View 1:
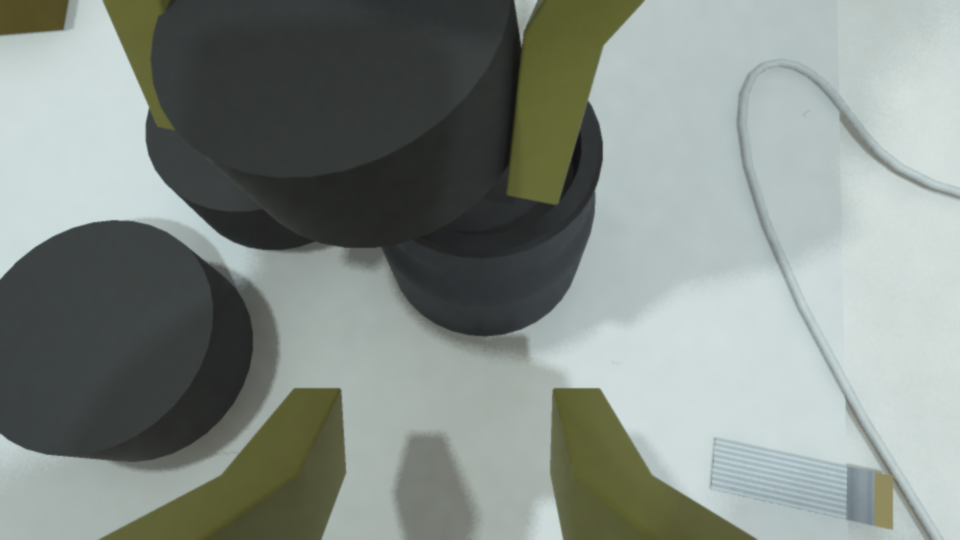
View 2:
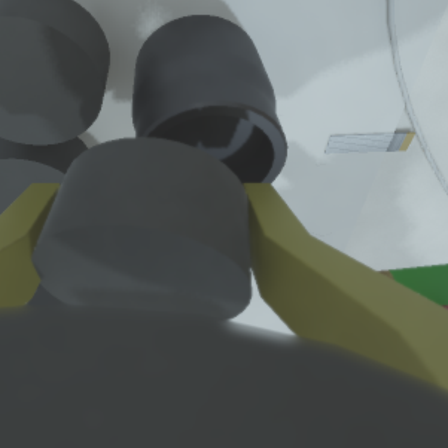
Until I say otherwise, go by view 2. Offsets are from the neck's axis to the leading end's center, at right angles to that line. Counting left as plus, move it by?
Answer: -17.3 mm

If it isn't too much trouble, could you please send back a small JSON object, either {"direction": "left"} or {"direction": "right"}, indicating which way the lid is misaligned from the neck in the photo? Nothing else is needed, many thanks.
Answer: {"direction": "left"}

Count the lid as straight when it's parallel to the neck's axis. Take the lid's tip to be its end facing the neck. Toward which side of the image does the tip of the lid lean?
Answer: Right

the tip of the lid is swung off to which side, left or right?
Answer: right

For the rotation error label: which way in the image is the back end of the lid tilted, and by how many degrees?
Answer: Left, 8°

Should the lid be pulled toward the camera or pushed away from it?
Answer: pulled
